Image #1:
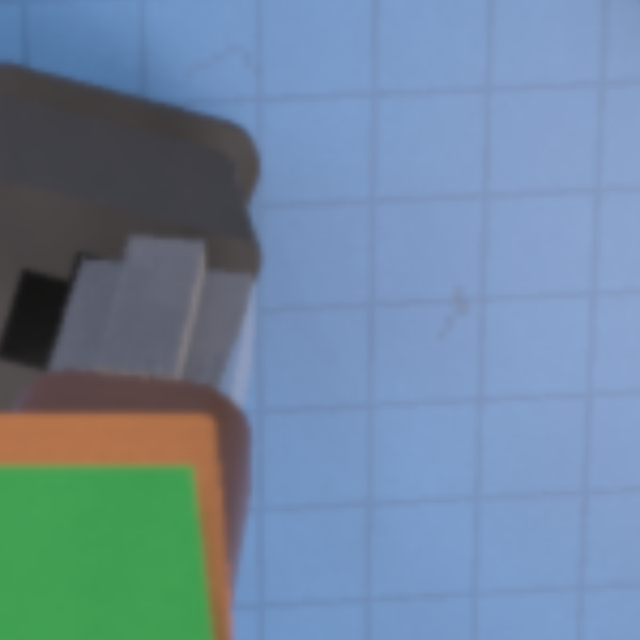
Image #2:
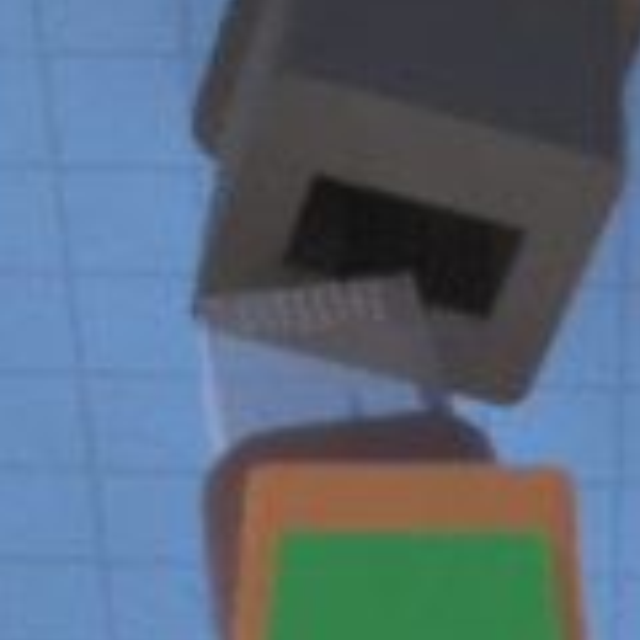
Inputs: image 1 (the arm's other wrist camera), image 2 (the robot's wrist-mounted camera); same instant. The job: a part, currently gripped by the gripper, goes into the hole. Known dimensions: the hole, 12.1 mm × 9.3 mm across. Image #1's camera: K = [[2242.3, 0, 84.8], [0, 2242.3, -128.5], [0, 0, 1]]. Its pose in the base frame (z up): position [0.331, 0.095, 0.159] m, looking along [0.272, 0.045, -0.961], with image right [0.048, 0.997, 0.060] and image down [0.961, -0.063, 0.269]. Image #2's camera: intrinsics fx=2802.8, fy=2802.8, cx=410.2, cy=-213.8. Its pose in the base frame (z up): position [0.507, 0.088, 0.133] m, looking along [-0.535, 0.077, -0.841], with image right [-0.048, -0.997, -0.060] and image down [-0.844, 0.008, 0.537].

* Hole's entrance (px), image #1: (91, 334)
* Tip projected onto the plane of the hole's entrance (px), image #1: (164, 283)
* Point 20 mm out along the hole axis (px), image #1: (112, 487)
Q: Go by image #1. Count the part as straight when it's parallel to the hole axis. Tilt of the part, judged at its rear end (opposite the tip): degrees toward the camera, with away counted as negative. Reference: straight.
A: -7°
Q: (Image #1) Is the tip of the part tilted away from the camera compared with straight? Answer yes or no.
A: no
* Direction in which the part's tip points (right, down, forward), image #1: [0.17, -0.41, 0.90]
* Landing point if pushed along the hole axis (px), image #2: (312, 294)
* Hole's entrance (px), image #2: (402, 247)
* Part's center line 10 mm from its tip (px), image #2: (334, 446)
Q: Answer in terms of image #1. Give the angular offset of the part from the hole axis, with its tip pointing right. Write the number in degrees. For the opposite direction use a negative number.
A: 15
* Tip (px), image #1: (168, 305)
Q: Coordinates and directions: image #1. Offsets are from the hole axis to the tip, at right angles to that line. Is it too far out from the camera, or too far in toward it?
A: Too far in toward the camera, 2.8 mm.
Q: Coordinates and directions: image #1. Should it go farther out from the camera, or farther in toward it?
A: Farther out from the camera, 2.8 mm.
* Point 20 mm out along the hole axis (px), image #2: (377, 525)
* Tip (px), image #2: (306, 335)
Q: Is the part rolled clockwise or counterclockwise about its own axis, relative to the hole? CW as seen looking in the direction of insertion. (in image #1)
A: Counterclockwise
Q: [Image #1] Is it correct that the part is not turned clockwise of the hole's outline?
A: Yes
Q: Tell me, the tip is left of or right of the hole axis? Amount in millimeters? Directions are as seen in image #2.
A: Left, 4.7 mm
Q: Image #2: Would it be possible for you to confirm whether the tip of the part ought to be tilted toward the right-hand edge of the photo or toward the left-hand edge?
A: It ought to be tilted toward the right-hand edge.
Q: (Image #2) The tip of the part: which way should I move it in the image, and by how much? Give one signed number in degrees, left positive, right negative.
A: -13°
